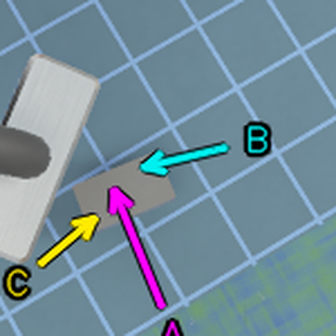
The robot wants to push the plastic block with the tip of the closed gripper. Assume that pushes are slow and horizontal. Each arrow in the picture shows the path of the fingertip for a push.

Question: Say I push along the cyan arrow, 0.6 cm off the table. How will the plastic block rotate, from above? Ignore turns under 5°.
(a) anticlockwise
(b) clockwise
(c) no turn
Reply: a
